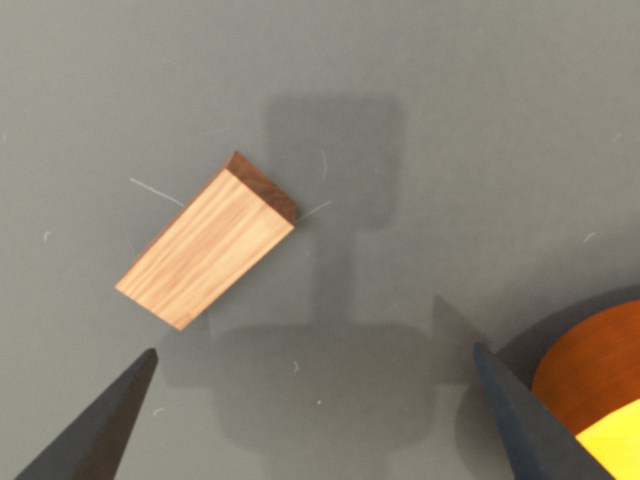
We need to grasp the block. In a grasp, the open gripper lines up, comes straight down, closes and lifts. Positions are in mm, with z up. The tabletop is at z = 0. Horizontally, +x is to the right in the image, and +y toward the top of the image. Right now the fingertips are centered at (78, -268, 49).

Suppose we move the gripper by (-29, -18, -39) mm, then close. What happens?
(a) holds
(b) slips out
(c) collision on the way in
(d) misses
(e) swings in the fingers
b

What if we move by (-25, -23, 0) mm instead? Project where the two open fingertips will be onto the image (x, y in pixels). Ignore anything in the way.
(87, 409) and (375, 405)

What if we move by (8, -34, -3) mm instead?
(205, 424) and (477, 421)

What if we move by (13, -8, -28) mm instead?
(227, 312) and (484, 307)

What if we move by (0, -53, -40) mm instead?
(212, 378) and (422, 375)
